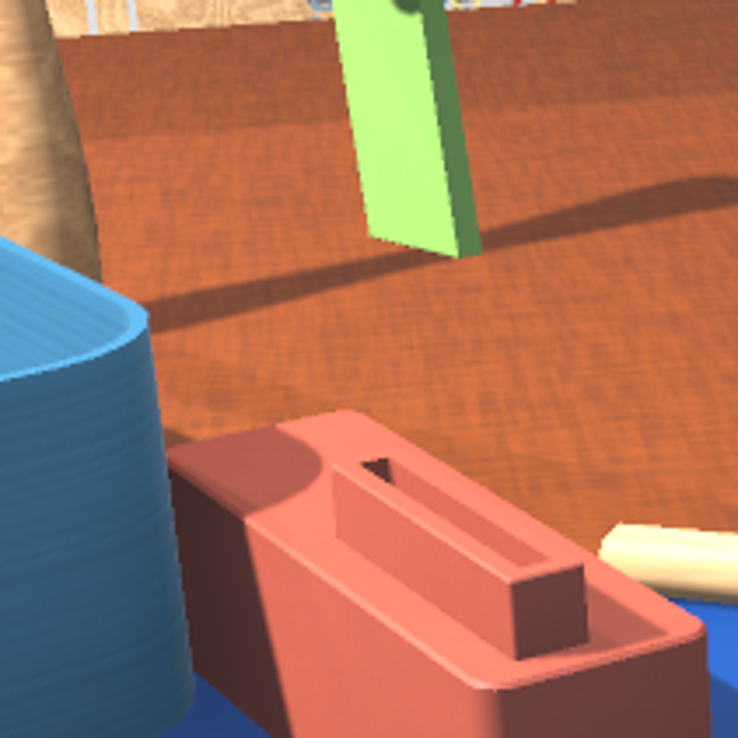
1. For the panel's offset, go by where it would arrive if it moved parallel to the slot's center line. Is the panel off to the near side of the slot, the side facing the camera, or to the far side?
far
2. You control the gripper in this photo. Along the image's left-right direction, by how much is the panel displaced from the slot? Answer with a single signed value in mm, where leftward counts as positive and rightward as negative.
+0.7 mm
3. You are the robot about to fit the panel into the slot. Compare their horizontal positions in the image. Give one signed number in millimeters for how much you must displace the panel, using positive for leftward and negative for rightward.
-0.7 mm
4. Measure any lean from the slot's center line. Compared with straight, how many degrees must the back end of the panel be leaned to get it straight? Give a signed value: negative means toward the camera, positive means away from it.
-9.8°
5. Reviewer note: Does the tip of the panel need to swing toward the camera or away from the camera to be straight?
The tip needs to swing 9.8° away from the camera.
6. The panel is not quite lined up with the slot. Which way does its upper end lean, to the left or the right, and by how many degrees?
To the left, 4.3°
